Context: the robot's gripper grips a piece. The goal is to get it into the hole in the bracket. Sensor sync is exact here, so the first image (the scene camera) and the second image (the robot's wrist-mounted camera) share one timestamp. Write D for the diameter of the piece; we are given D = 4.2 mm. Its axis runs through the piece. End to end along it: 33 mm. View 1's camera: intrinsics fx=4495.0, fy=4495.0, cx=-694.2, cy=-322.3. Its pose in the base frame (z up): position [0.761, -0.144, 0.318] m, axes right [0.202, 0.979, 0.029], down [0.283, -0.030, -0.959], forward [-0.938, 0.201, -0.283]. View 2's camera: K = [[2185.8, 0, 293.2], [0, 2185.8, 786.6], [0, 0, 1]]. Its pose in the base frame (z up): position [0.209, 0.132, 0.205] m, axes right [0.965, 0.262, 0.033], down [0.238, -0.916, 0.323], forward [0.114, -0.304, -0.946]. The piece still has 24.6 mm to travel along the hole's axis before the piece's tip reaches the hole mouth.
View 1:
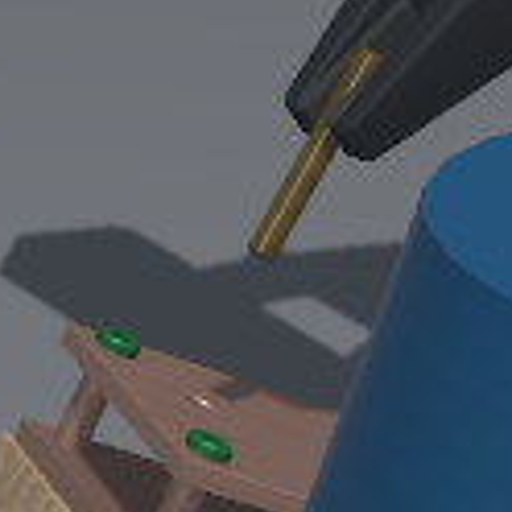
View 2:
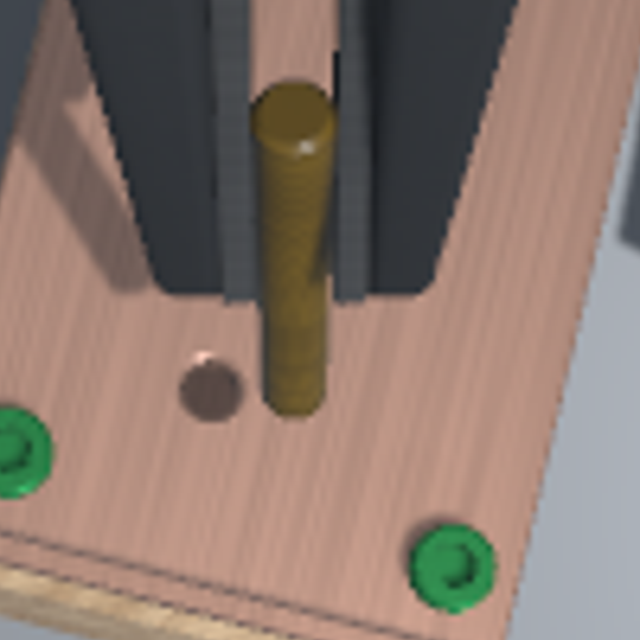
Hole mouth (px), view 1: (201, 404)
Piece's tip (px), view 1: (259, 256)
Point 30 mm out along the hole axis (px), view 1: (291, 219)
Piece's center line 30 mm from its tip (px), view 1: (364, 70)
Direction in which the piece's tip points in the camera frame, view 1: [-0.50, 0.87, -0.02]
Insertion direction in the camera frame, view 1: [-0.39, 0.90, 0.19]
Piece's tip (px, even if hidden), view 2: (293, 391)
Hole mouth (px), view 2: (210, 388)
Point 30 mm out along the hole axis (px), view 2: (254, 280)
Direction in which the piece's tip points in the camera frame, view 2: [0.00, 0.24, 0.97]
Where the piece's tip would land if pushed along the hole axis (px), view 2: (252, 463)
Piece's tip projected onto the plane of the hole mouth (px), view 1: (185, 408)
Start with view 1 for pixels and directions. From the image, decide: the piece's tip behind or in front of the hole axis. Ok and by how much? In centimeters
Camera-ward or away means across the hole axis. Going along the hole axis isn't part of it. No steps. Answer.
In front, 0.61 cm
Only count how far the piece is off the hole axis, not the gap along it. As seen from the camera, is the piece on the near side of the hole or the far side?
near
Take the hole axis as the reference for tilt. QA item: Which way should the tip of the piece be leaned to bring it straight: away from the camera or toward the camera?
The tip should be leaned 13° away from the camera.
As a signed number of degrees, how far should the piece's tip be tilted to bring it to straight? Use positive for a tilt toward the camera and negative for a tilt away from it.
-13°
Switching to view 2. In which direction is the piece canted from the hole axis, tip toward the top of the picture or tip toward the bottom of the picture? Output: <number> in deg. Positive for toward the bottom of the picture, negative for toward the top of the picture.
12
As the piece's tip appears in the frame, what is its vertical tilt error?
Tip tilted down
